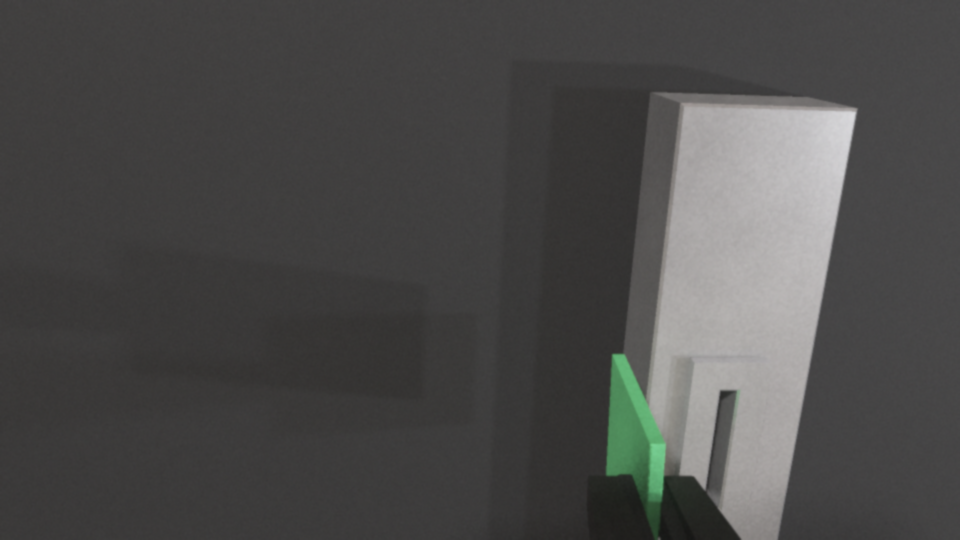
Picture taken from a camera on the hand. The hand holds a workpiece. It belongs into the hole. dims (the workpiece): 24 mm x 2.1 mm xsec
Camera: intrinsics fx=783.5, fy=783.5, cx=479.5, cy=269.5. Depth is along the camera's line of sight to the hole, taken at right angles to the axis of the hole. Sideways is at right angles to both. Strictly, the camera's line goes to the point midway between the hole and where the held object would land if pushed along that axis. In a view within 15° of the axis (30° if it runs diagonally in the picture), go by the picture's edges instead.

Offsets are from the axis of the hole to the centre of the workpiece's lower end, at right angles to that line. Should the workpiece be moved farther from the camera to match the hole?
Yes

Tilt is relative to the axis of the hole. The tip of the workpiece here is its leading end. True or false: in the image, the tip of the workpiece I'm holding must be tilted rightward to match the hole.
False

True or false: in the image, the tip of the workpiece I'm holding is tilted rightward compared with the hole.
True

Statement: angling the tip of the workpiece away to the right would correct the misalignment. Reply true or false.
false

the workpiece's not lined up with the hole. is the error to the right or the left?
to the left

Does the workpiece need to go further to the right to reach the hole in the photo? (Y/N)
Y

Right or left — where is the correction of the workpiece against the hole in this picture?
Right

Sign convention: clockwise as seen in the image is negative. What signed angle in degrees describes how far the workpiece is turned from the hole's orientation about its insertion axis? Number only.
2

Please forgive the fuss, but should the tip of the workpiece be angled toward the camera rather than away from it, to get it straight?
Yes
